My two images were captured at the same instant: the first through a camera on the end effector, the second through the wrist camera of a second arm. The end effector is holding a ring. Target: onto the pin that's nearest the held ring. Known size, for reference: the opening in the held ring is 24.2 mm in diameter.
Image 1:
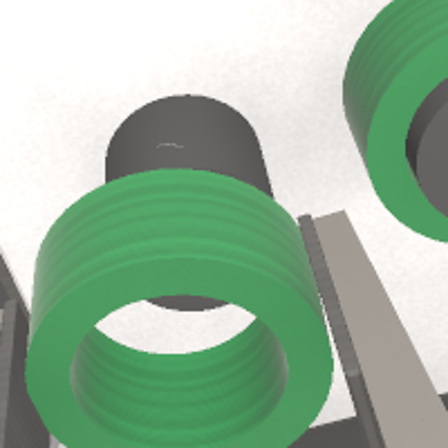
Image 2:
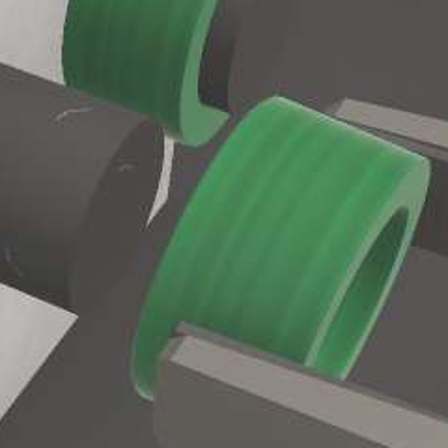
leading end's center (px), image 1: [172, 282]
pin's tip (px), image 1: [195, 242]
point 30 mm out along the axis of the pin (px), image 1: [218, 397]
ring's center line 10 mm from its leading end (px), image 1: [176, 337]
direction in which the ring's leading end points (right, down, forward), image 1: [0.02, -0.57, 0.82]
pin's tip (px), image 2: [118, 218]
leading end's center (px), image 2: [210, 247]
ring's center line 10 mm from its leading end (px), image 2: [296, 287]
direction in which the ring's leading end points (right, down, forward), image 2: [-0.85, -0.43, 0.32]
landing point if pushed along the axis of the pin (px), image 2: [108, 207]
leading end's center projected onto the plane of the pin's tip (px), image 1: [166, 226]
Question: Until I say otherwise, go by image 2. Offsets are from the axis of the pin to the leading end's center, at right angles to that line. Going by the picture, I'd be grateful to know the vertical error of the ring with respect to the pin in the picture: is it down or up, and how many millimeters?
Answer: Up, 0.7 mm
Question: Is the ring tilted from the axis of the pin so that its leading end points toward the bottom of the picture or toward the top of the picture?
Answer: up
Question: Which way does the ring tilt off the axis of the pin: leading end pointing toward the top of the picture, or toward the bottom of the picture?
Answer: up
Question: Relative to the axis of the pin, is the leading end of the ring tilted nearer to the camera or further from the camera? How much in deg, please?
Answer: 0 deg
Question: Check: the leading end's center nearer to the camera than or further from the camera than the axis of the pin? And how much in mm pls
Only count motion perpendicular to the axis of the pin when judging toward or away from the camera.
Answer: 4.7 mm nearer
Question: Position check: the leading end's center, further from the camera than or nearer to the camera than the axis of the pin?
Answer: nearer
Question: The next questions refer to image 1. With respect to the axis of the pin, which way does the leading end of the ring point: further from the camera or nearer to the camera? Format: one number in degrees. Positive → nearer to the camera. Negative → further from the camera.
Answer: 3
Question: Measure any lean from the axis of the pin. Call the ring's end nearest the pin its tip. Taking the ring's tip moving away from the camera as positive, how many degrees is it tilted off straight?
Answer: -3°
